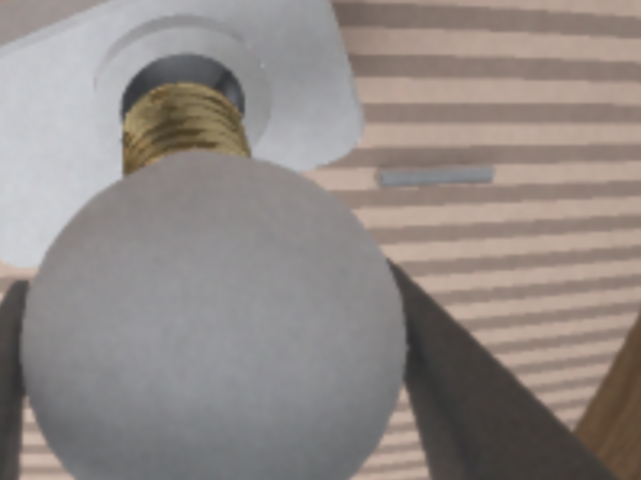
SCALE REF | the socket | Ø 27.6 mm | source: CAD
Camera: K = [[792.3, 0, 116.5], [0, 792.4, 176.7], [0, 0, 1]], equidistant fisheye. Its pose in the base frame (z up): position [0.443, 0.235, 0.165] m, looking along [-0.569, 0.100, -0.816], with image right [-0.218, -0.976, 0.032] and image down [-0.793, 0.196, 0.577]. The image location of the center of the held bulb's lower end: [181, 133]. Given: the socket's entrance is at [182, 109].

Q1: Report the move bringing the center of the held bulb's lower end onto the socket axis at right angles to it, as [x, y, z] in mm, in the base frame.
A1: [-0.3, -1.1, 0.0]
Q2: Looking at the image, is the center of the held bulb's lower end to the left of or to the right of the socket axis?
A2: left
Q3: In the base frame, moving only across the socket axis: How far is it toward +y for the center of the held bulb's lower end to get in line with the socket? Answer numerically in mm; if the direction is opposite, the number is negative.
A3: -1.1
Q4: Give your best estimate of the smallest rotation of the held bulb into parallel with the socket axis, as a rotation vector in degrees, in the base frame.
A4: [1, 0, 0]
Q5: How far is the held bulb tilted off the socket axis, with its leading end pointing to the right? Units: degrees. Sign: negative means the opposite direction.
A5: 1
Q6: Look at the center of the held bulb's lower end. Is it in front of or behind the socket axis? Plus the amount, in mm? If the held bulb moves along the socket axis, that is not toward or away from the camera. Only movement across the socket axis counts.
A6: in front, 0.3 mm
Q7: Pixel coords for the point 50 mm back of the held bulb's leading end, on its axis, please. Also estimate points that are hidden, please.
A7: [207, 302]
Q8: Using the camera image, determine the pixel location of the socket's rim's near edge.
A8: [172, 54]
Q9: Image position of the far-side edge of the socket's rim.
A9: [192, 160]
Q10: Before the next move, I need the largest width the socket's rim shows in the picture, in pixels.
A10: 125 px
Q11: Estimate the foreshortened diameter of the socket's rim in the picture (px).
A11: 107 px
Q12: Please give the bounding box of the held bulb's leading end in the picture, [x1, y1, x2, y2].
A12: [125, 83, 237, 179]
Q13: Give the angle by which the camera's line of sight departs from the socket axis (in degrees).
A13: 31°
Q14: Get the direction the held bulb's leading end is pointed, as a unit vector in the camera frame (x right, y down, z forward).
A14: [-0.02, -0.58, 0.82]
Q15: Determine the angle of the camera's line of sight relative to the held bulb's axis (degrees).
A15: 33°
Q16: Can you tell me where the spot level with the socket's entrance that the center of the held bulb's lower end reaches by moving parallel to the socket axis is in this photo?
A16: [177, 109]
